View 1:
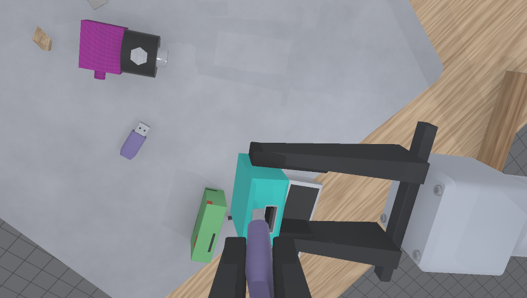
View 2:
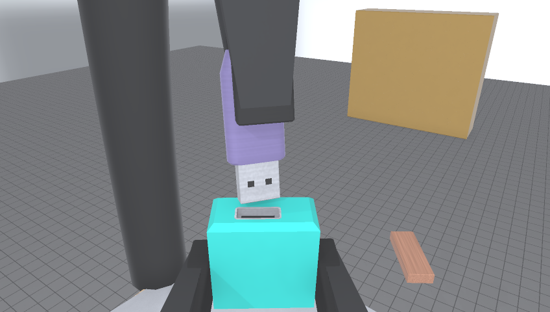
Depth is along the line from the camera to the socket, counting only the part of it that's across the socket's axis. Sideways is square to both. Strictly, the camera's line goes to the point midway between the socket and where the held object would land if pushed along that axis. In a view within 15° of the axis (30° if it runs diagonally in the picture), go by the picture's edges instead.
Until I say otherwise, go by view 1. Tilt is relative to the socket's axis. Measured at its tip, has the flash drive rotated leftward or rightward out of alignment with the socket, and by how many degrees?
Rightward, 12°

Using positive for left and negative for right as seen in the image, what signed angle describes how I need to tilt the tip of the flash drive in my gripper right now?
12°

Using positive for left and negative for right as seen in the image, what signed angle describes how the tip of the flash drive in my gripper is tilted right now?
-12°

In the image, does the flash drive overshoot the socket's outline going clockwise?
No.

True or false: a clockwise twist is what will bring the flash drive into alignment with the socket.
True

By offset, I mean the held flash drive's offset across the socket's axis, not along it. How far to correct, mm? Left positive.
-3.8 mm

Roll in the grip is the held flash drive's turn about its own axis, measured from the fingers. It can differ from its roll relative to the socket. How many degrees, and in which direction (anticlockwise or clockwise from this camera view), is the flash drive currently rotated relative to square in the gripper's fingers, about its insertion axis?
7°, anticlockwise

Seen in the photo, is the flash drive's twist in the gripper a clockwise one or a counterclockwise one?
It's a counterclockwise twist.

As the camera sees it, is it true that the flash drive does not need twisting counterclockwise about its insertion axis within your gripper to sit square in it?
Yes

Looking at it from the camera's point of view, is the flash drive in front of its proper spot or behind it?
front

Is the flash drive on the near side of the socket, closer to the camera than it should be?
Yes

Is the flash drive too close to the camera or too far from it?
Too close
